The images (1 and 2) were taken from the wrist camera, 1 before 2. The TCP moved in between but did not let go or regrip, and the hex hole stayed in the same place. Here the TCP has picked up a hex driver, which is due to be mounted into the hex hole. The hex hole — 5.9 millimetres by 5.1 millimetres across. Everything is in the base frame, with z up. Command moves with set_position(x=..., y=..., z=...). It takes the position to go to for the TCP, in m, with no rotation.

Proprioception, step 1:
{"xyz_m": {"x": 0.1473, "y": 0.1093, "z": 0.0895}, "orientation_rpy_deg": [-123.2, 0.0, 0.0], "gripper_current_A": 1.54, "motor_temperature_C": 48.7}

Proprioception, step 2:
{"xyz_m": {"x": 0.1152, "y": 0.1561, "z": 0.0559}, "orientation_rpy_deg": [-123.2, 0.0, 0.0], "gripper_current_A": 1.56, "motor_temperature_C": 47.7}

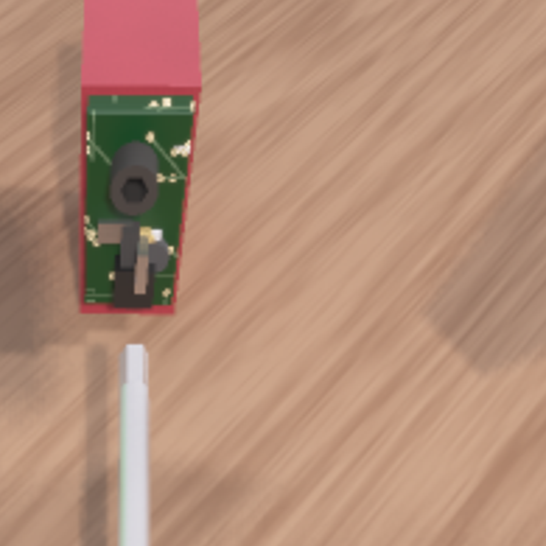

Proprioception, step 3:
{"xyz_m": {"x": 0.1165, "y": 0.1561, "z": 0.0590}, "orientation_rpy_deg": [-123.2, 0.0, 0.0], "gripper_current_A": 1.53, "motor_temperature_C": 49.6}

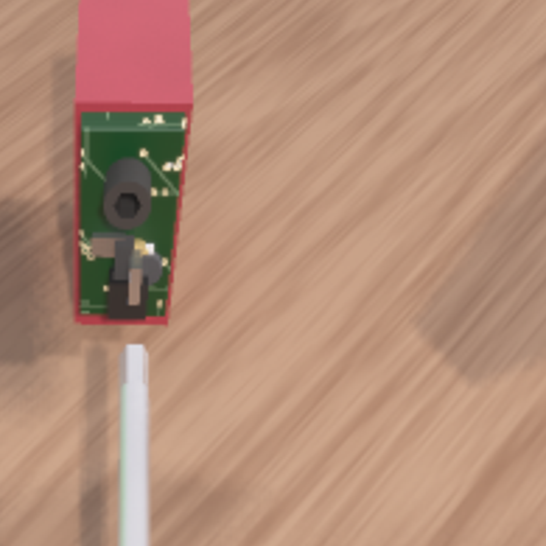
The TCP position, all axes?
{"x": 0.1165, "y": 0.1561, "z": 0.0590}

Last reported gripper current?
1.53 A
